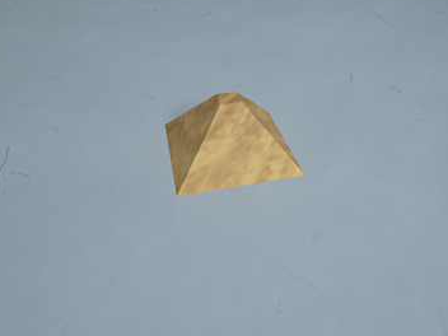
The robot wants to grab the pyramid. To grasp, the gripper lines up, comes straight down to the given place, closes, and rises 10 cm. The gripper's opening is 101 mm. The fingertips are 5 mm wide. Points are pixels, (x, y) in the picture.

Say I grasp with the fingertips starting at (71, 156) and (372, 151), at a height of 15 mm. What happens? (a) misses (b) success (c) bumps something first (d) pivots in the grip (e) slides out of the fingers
a
